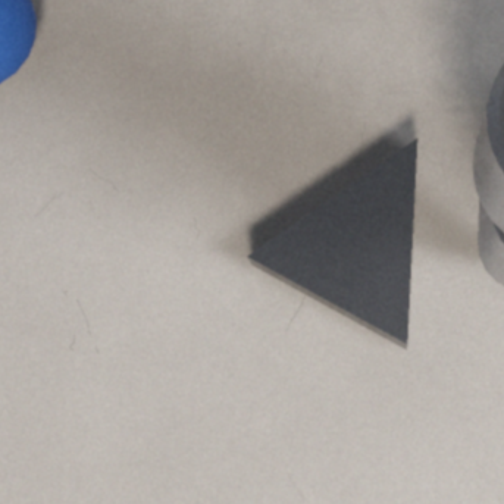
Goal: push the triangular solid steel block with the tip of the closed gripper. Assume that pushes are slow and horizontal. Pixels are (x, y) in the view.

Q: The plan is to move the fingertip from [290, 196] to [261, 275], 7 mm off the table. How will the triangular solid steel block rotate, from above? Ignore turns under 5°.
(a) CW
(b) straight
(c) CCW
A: c
